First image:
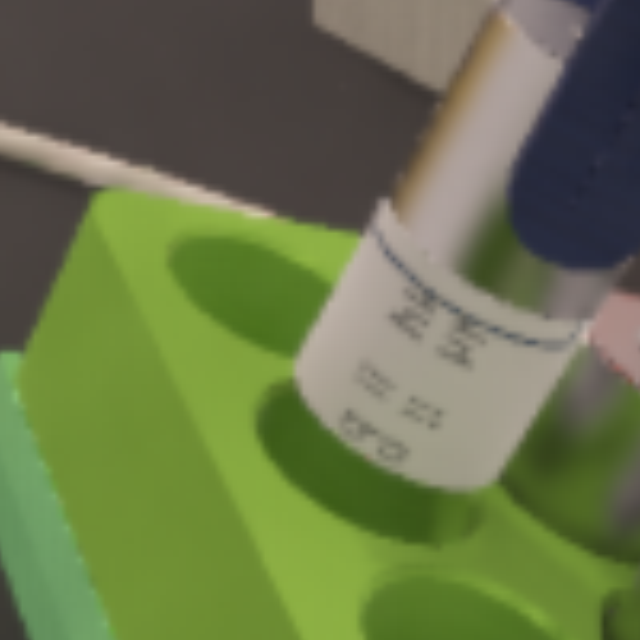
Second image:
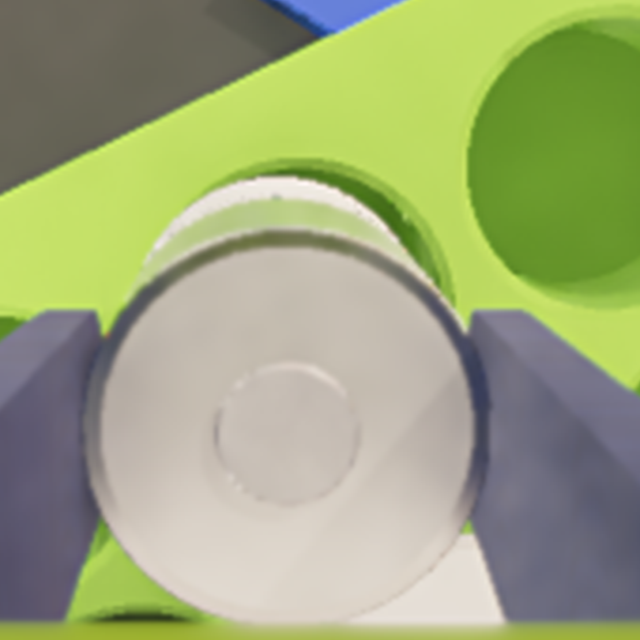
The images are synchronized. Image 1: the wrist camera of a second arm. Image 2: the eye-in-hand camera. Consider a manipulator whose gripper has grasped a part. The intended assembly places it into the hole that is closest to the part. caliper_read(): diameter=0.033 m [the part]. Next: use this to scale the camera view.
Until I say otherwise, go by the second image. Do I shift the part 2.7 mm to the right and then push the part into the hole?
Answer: Yes. It's already straight, so go ahead.
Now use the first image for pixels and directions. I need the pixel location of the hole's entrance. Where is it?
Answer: (369, 458)
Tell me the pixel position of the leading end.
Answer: (398, 415)
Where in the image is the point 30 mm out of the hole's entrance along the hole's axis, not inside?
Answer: (462, 293)
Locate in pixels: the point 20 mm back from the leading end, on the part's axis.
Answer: (464, 302)
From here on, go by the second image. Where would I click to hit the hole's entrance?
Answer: (300, 313)
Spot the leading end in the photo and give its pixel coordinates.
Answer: (277, 322)
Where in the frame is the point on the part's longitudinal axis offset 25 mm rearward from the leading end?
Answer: (280, 358)
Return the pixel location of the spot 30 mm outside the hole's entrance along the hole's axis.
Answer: (302, 348)
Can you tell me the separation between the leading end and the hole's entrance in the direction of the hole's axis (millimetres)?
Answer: 9.9
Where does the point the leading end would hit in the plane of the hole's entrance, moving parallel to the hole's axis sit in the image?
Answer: (277, 312)
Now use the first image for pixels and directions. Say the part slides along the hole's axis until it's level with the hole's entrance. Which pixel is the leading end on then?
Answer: (368, 468)
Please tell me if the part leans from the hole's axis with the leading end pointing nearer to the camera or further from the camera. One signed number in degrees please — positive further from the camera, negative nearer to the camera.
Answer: -1
